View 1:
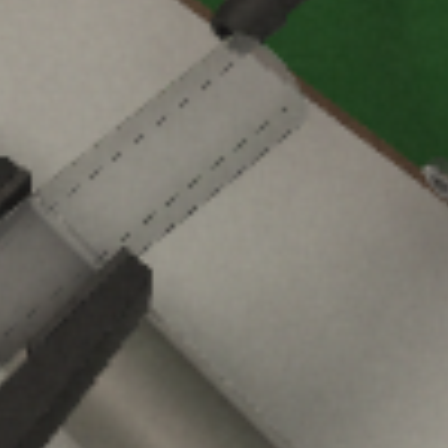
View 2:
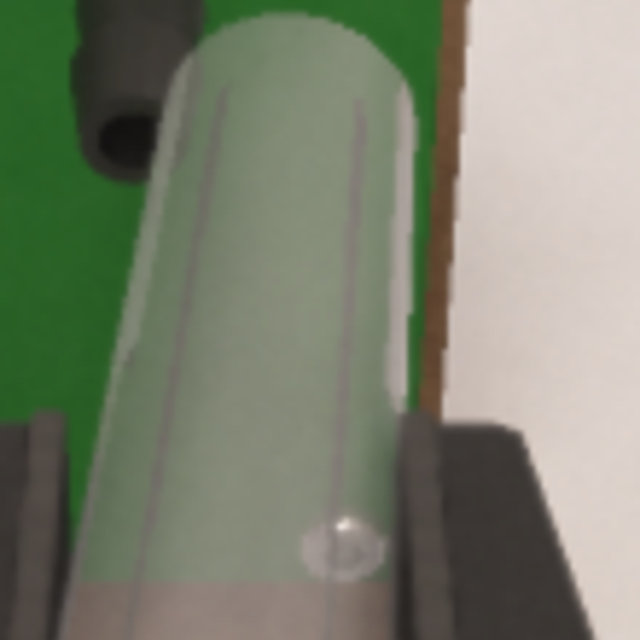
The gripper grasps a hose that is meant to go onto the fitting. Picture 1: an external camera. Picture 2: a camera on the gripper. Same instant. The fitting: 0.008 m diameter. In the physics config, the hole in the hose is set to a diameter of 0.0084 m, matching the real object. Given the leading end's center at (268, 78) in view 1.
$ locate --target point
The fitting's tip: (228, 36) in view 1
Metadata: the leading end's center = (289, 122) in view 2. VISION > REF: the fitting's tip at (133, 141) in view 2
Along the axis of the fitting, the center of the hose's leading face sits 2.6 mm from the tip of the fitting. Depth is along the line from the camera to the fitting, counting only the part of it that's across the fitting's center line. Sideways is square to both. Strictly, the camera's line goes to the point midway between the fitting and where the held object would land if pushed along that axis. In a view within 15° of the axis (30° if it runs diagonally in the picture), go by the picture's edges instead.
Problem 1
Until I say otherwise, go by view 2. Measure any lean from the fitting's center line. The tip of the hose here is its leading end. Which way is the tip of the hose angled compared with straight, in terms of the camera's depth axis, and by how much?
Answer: Away from the camera, 5.9°
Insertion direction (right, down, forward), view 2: [0.00, -0.61, 0.79]
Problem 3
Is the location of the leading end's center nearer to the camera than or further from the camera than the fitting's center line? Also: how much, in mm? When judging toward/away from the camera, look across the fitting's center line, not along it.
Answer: Nearer, 3.3 mm
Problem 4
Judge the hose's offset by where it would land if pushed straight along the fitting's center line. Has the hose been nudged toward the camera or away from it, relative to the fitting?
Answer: Toward it
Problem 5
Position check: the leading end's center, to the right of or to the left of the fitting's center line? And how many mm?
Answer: Right, 8.7 mm
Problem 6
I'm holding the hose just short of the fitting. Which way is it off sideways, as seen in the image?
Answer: Right.
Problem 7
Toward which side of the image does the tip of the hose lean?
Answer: Right
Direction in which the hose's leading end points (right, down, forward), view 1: [0.68, -0.58, 0.44]
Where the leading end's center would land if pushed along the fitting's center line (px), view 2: (288, 95)
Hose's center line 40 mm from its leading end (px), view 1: (27, 271)
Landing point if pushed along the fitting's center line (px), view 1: (282, 64)
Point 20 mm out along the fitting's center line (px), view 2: (121, 378)
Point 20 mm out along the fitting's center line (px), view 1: (120, 146)
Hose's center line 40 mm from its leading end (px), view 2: (232, 605)
